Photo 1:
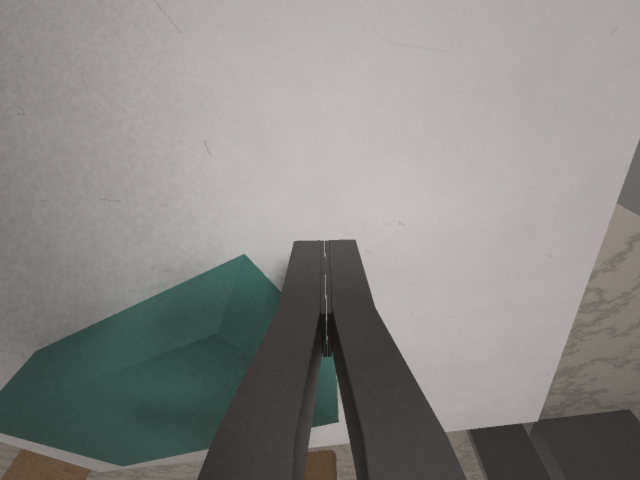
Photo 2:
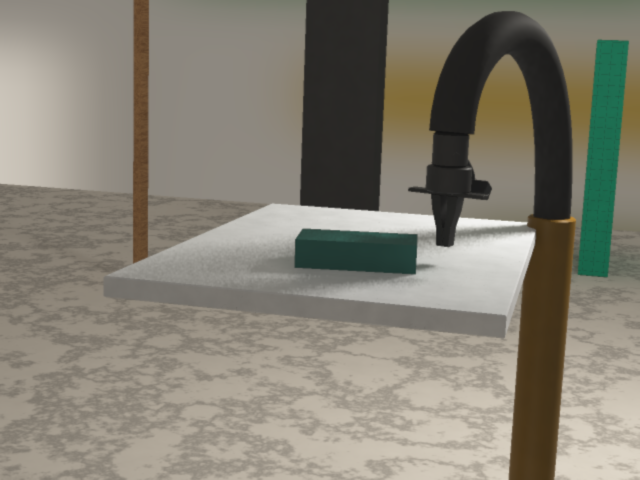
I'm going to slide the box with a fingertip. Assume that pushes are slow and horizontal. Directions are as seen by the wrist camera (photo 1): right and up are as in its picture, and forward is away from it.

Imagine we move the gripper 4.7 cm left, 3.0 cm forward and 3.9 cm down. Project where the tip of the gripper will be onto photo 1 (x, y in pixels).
[222, 341]

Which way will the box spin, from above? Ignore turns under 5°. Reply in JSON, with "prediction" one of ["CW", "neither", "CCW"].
{"prediction": "neither"}

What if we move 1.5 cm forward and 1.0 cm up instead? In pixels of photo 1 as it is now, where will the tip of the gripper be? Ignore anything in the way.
[324, 235]
